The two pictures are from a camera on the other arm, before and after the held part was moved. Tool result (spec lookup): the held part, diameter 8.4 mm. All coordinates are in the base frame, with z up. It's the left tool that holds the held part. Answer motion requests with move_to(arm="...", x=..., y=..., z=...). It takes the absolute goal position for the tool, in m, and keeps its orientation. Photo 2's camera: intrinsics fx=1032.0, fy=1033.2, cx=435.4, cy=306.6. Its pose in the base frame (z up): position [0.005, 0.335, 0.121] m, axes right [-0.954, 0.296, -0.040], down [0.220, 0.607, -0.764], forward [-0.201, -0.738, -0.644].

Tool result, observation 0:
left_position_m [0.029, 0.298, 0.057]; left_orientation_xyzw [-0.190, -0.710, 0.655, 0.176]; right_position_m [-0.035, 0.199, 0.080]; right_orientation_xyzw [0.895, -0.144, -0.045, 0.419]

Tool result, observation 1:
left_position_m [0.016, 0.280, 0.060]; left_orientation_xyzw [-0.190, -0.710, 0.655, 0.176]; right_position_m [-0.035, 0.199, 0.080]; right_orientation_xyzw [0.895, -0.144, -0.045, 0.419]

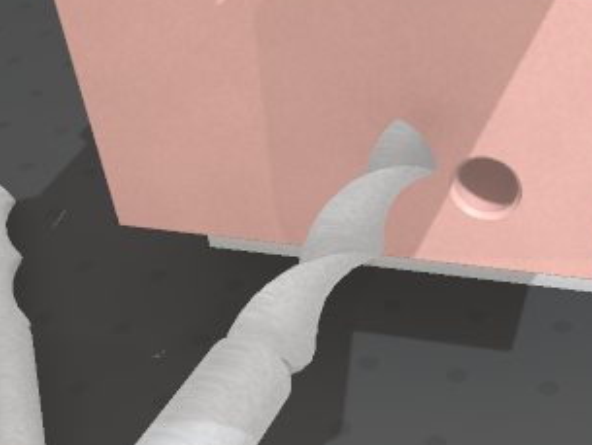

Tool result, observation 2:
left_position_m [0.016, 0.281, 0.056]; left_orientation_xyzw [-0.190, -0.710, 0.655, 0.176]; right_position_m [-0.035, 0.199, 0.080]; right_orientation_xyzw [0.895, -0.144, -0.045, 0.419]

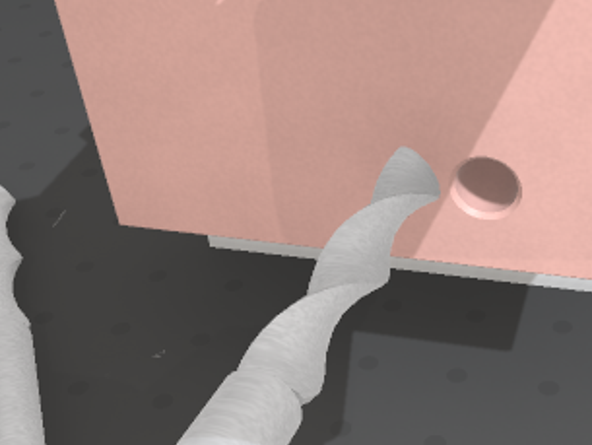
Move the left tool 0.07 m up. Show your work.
Now at [0.016, 0.281, 0.056]
Move by [0.000, 0.000, 0.070]
x: 0.016 + 0.000 = 0.016
y: 0.281 + 0.000 = 0.281
z: 0.056 + 0.070 = 0.126
Final answer: move_to(arm="left", x=0.016, y=0.281, z=0.126)

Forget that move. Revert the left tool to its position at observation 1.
move_to(arm="left", x=0.016, y=0.280, z=0.060)

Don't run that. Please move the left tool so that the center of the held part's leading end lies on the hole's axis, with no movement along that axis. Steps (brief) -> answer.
Now at [0.016, 0.281, 0.056]
Move by [-0.007, 0.004, -0.004]
x: 0.016 - 0.007 = 0.009
y: 0.281 + 0.004 = 0.285
z: 0.056 - 0.004 = 0.052
Final answer: move_to(arm="left", x=0.009, y=0.285, z=0.052)
